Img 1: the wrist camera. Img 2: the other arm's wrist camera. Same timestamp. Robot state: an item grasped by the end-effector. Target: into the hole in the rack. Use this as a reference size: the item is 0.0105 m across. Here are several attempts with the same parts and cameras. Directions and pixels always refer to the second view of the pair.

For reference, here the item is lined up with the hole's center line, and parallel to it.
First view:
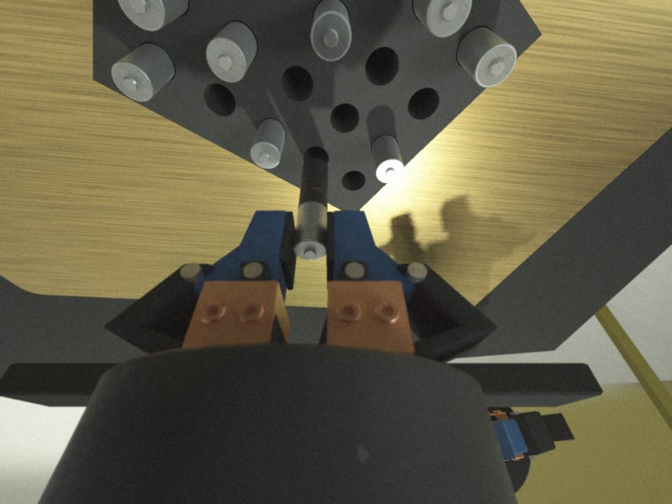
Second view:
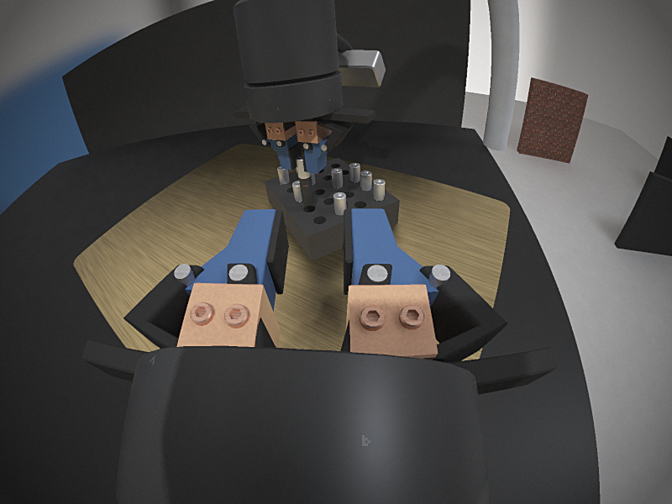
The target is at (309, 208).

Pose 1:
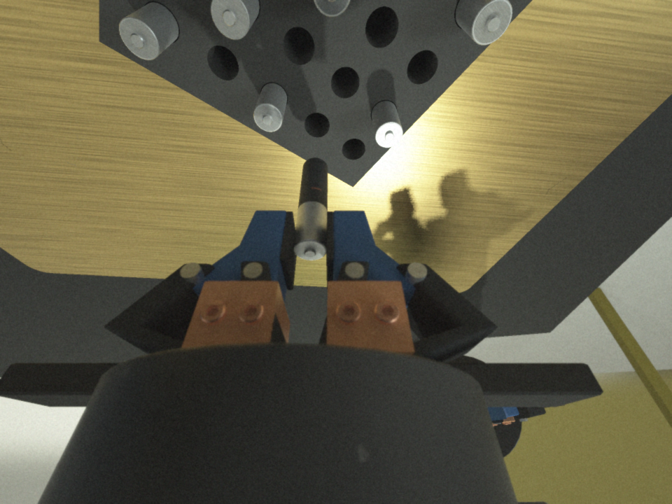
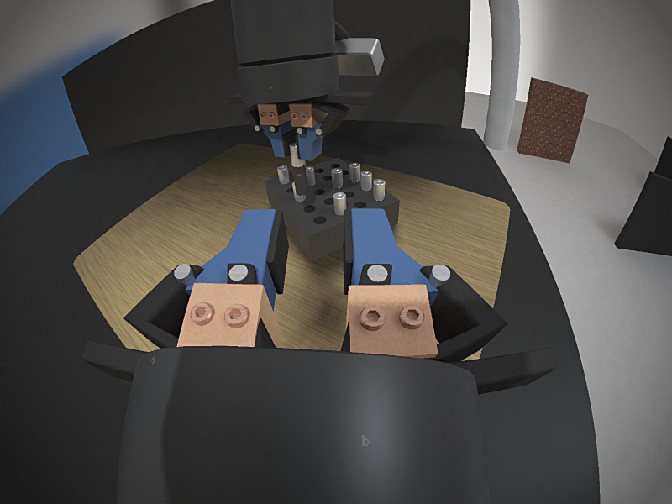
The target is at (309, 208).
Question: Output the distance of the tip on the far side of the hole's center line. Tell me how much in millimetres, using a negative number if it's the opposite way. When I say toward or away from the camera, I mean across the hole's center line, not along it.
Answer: -6

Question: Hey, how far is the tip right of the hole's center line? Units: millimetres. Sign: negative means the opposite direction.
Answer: -4
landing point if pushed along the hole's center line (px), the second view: (305, 213)

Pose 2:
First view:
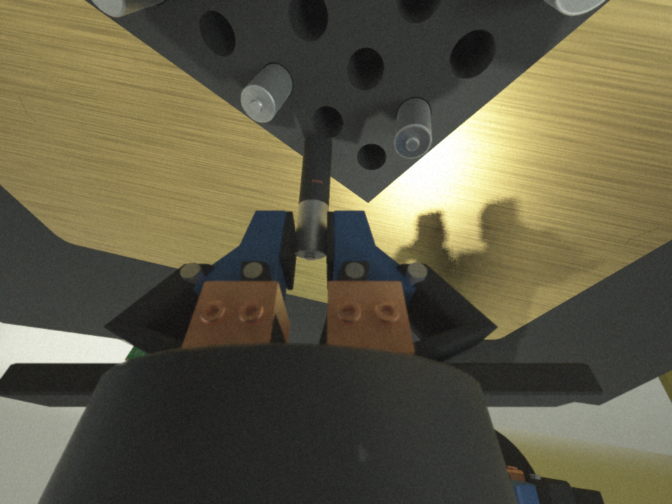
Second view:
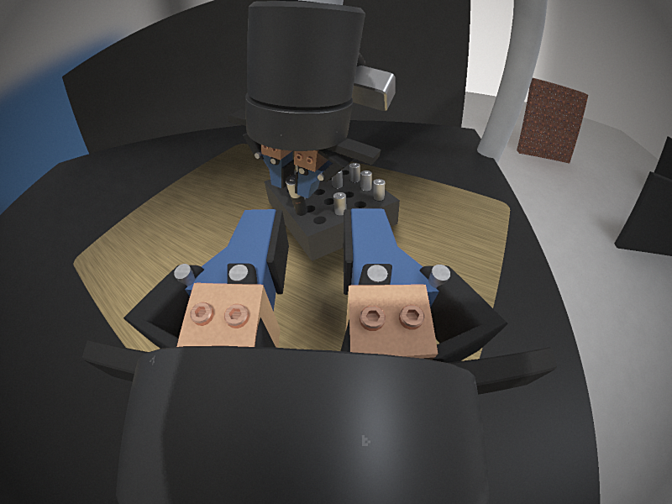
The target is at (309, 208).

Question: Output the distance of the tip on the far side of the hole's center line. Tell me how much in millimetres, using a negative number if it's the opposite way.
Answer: -4

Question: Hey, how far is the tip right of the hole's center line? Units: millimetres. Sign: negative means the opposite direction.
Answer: -7
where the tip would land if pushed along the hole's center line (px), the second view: (302, 212)
